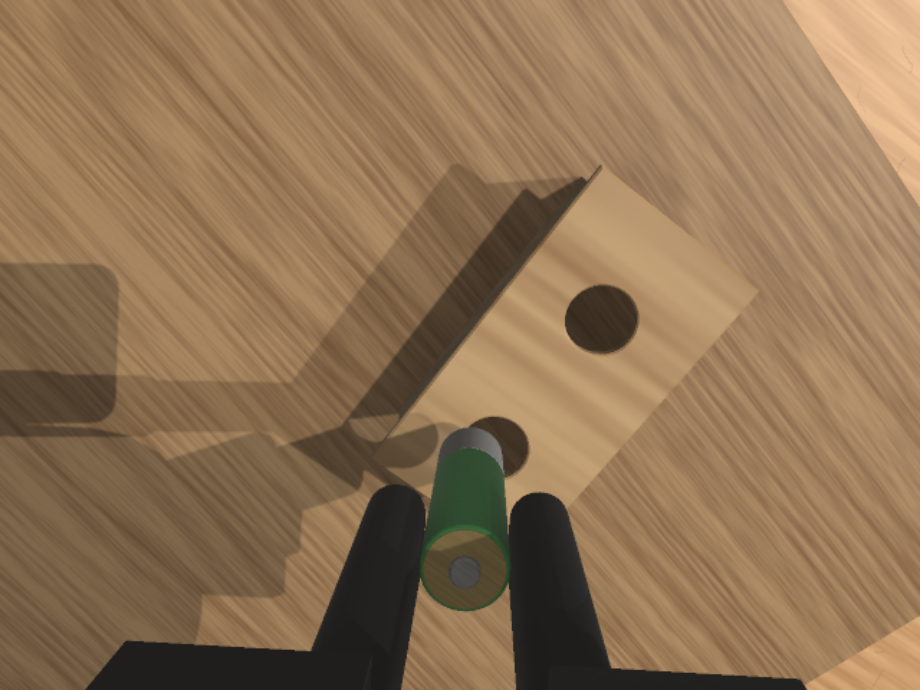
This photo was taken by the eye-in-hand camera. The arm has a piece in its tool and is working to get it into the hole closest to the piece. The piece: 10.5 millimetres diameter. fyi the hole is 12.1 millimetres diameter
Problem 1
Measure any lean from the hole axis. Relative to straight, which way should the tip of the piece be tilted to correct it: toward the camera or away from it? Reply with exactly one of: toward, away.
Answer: toward

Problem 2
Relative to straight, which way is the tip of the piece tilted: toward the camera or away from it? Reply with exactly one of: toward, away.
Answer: away

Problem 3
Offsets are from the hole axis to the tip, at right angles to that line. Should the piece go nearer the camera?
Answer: No

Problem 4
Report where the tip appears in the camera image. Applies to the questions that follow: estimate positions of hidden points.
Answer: (470, 457)

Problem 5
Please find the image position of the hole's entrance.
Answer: (493, 449)

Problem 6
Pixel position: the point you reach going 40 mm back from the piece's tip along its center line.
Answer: (465, 555)

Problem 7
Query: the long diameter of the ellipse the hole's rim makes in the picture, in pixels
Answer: 68 px

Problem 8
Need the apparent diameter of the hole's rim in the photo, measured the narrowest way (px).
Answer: 63 px

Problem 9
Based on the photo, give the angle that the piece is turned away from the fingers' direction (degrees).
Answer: 0°

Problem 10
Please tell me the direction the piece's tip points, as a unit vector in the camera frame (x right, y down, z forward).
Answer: [0.03, -0.16, 0.99]

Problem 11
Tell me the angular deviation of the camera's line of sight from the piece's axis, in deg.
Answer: 17°

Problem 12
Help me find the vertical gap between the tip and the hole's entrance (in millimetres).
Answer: 10 mm

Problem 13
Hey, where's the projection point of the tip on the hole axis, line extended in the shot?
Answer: (494, 473)

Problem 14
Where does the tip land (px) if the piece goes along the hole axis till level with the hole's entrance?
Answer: (471, 434)
